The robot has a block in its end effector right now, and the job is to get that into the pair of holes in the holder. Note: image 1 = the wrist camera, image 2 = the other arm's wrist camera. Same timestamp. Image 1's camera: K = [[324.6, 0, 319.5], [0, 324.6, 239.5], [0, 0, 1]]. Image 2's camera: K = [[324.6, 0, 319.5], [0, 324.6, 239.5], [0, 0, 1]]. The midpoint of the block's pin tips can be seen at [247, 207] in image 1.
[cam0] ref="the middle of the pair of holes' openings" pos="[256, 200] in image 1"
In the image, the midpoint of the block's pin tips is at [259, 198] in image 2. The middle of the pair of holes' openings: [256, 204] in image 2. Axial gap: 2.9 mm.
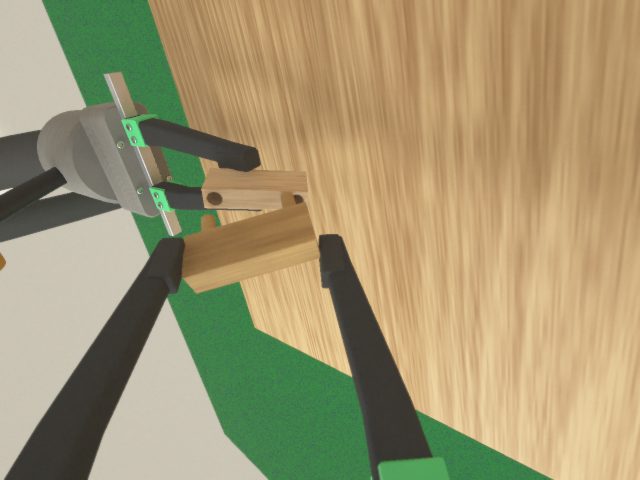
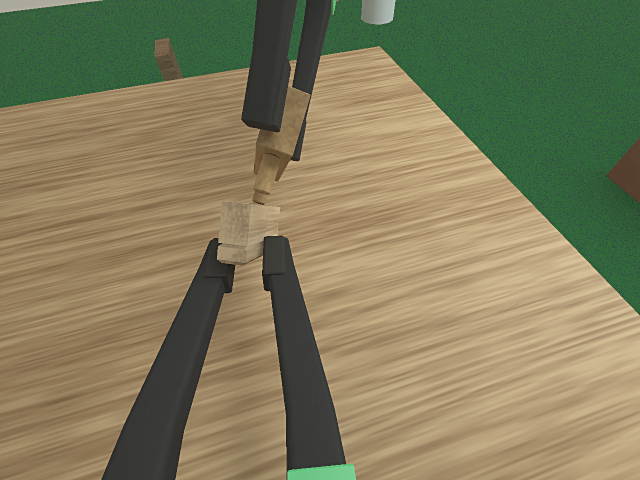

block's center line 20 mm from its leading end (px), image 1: [250, 235]
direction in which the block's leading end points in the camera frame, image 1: [-0.22, -0.74, 0.64]
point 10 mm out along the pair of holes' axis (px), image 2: [258, 182]
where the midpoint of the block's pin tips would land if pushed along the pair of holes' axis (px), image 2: [259, 205]
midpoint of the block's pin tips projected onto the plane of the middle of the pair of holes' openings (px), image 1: [248, 204]

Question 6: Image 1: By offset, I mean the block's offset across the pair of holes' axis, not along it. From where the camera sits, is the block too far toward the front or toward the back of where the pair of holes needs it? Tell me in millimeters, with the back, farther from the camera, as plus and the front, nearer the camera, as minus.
+3.2 mm

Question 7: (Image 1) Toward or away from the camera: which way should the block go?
Toward the camera

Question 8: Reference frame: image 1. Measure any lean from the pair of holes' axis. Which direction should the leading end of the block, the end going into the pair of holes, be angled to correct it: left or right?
right

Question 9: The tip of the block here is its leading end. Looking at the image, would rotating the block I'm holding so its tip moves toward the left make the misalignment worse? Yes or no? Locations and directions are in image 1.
Yes

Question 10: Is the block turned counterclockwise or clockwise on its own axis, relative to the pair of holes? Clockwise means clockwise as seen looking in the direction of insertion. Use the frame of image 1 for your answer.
counterclockwise

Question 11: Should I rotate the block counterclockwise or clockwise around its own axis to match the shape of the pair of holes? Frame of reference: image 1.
clockwise

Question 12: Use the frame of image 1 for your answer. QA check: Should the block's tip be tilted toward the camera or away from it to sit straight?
The tip should be tilted 7.5° away from the camera.

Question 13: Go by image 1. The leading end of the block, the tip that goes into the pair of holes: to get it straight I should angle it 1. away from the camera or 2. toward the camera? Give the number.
1

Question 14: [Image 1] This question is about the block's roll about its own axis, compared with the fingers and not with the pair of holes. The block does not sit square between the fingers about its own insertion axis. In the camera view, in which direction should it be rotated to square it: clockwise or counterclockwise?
Clockwise

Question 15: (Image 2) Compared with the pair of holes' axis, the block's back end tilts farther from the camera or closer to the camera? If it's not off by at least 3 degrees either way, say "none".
farther
